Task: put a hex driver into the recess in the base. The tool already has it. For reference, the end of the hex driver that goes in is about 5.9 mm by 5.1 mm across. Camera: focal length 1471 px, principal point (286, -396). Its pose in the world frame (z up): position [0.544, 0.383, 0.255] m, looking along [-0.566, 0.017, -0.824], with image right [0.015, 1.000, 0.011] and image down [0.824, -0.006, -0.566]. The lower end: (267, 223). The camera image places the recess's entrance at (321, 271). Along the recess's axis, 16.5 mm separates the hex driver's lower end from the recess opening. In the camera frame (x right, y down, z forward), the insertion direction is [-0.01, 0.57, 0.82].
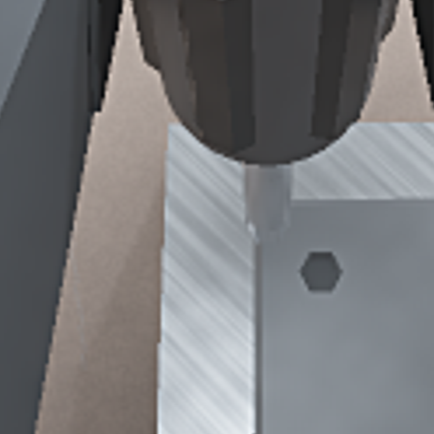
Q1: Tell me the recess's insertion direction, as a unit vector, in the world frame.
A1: [0.00, 0.00, -1.00]
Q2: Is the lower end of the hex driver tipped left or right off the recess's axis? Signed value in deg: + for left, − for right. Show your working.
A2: Lower end at (267, 223)
50 mm back along its center line: (267, 119)
If it were straight, that would be at (267, 119)
The difference has a component of 0.0 px right
At about 9.5 px/mm, that's 0.0 / 9.5 = 0.0 mm
Its back end leans asin(0.0 / 50) = 0° that way
Answer: 0
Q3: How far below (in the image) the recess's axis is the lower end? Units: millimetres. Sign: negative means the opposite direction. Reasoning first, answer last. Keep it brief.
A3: Lower end at (267, 223), recess at (321, 271)
Gap along the axis ≈ 16.5 mm
Pushed straight in, it lands at (267, 249)
Its miss has a component of 22.7 px up in the image
Scale that way ≈ 7.59 px/mm
Offset = 22.7 / 7.59 = 3.0 mm
Answer: -3.0
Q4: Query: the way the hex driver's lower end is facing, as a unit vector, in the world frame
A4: [0.00, 0.00, -1.00]
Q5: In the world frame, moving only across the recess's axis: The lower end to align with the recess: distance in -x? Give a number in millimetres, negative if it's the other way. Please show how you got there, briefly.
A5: Move right ≈ 7.6 mm, along [0.01, 1.00, 0.00]
Move down in the image ≈ 3.0 mm, along [1.00, -0.01, 0.00]
x: 7.6 × 0.01 + 3.0 × 1.0 = 3.1 mm
Answer: -3.1
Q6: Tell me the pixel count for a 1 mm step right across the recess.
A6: 7.1
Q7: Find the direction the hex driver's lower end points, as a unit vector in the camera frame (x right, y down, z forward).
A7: [-0.01, 0.57, 0.82]
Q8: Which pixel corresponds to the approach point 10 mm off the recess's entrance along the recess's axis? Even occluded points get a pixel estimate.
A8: (323, 257)
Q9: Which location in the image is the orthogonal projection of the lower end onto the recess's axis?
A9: (324, 247)
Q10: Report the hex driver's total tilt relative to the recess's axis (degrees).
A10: 0
